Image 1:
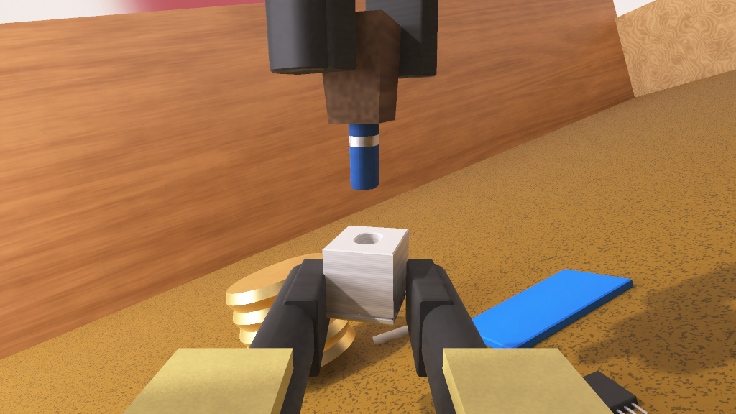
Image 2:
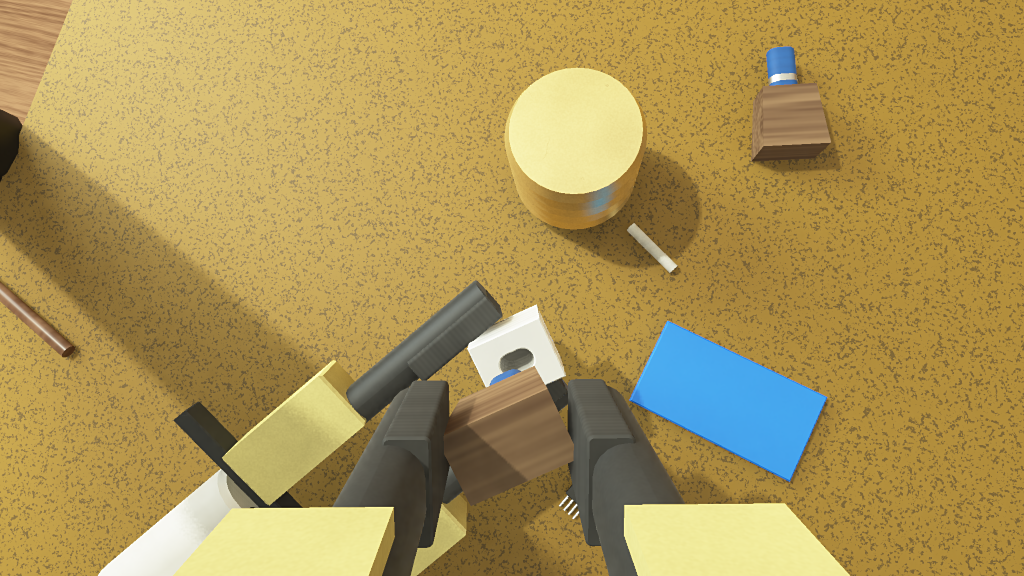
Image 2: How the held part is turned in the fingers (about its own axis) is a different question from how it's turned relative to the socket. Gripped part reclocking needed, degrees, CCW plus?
-25°

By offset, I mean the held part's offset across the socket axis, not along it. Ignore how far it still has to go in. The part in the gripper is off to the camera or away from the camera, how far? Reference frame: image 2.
Away from the camera, 1.5 mm.

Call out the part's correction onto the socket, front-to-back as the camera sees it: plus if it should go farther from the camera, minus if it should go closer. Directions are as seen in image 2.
-1.5 mm

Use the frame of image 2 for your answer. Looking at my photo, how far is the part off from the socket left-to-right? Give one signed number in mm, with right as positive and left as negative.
-2.9 mm
